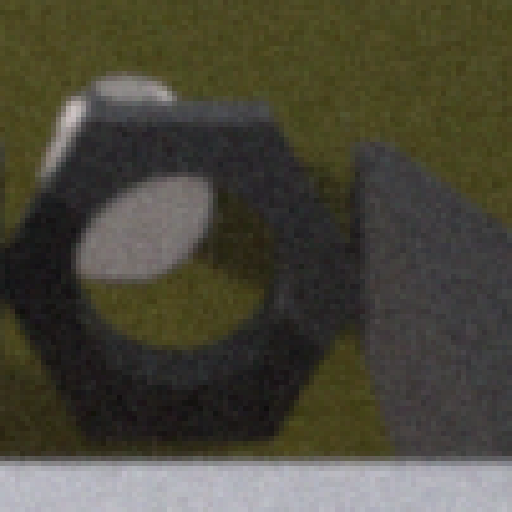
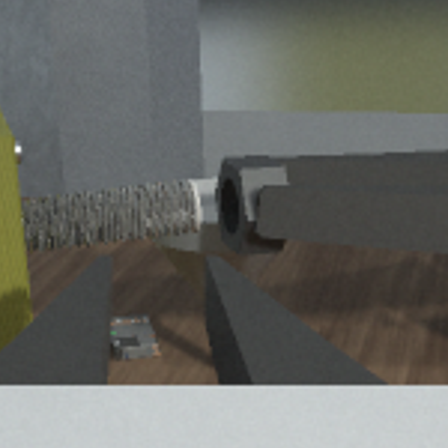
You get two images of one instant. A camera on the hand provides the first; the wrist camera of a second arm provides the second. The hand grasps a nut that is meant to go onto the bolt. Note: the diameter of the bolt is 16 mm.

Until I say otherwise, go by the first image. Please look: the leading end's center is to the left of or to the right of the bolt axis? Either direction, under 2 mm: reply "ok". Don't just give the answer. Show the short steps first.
Leading end at [176, 251], bolt at [127, 199]
Gap along the axis ≈ 12.0 mm
Pushed straight on, it lands at [172, 232]
Its miss has a component of 45.7 px to the right
Scale that way ≈ 11.16 px/mm
Offset = 45.7 / 11.16 = 4.1 mm
Answer: Right
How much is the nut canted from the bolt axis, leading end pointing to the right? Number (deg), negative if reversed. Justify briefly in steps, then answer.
Leading end at [176, 251]
10 mm back along its center line: [179, 274]
If it were straight, that would be at [179, 268]
The difference has a component of 0.2 px to the right
At about 12.49 px/mm, that's 0.2 / 12.49 = 0.0 mm
Its rear end leans asin(0.0 / 10) = 0° that way
Answer: 0
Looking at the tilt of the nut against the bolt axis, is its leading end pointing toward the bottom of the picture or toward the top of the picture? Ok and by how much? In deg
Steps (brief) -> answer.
Leading end at [176, 251]
10 mm back along its center line: [179, 274]
If it were straight, that would be at [179, 268]
The difference has a component of 5.3 px toward the bottom of the picture
At about 12.41 px/mm, that's 5.3 / 12.41 = 0.4 mm
Its rear end leans asin(0.4 / 10) = 2° that way, so its leading end points toward the top of the picture
Answer: Up, 2°
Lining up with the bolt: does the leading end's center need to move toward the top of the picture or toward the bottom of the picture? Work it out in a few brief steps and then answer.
Leading end at [176, 251], bolt at [127, 199]
Gap along the axis ≈ 12.0 mm
Pushed straight on, it lands at [172, 232]
Its miss has a component of 33.4 px toward the bottom of the picture
Scale that way ≈ 11.1 px/mm
Offset = 33.4 / 11.1 = 3.0 mm
Answer: Up
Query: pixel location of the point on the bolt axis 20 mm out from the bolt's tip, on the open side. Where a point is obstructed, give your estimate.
[127, 228]
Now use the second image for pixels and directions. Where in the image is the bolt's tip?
[193, 205]
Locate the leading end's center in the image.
[229, 206]
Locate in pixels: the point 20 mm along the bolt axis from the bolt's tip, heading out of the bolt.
[260, 197]
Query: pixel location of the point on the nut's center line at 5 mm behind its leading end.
[246, 205]
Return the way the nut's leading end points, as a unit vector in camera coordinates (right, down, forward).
[-0.98, 0.08, -0.21]
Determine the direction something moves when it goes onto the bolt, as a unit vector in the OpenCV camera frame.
[-0.97, 0.12, -0.19]
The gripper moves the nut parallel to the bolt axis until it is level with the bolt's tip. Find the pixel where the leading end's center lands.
[190, 211]
